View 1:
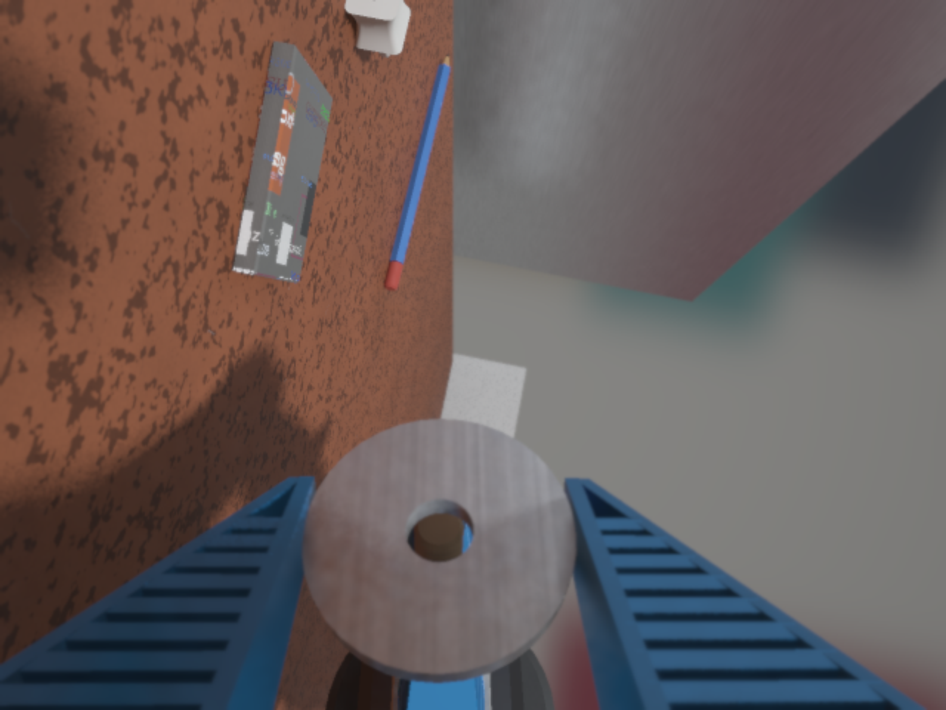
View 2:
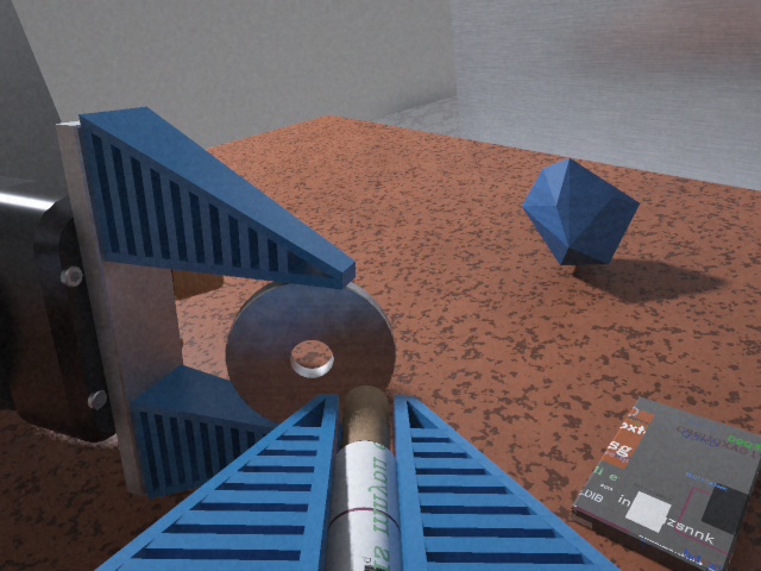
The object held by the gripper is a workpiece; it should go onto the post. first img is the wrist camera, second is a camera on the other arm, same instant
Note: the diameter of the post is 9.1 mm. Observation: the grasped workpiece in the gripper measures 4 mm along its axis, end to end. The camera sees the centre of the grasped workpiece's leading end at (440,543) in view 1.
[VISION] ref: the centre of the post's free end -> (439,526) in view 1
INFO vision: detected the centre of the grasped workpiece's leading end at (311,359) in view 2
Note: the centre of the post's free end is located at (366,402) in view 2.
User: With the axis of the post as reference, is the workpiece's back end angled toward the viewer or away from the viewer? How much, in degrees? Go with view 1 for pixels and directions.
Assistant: 4.2° toward
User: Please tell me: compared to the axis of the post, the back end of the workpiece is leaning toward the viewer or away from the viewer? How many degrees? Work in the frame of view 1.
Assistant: 4.2° toward
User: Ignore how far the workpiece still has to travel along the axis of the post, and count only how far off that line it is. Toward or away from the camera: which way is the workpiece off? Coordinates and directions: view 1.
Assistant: Toward the camera
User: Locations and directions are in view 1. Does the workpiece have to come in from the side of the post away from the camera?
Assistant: No
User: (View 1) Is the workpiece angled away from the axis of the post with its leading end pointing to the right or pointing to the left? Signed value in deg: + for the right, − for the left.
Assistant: +1.5
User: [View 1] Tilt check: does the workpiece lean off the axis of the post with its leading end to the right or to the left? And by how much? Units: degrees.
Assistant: 1.5° right
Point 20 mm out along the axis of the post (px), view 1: (439,459)
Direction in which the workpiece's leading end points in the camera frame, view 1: [-0.01, 0.66, 0.75]
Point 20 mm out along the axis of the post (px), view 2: (366,353)
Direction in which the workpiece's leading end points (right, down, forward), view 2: [0.08, 0.37, -0.93]
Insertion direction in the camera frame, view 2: [0.00, 0.39, -0.92]
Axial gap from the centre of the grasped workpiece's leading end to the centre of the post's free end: 16.3 mm
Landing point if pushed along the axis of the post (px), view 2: (303,400)
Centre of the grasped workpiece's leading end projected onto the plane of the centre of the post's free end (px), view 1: (439,593)
